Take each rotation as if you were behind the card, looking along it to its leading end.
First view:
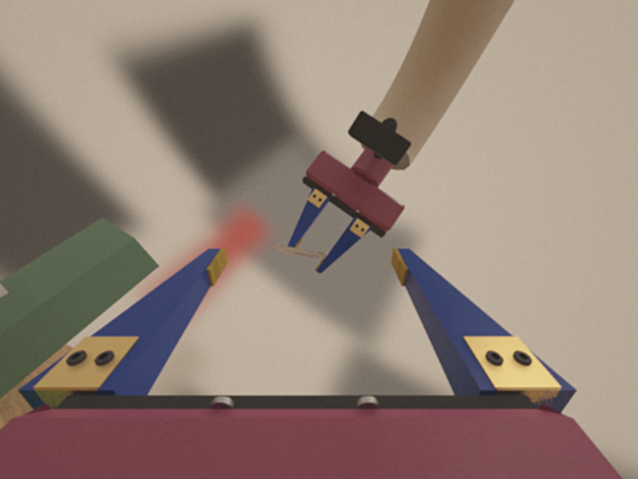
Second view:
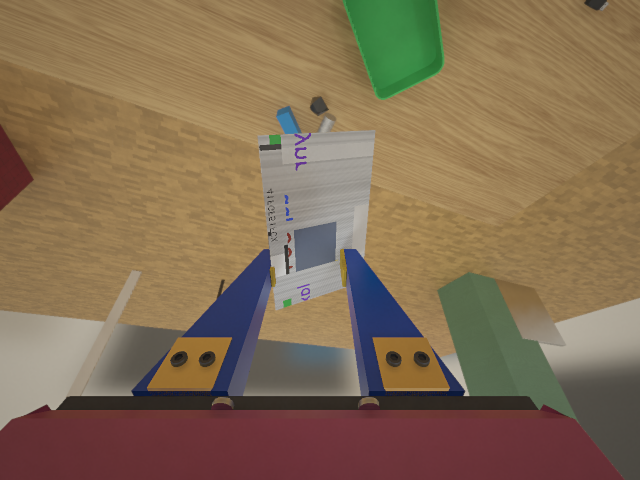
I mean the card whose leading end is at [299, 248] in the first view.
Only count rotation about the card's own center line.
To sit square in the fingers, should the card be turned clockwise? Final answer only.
no
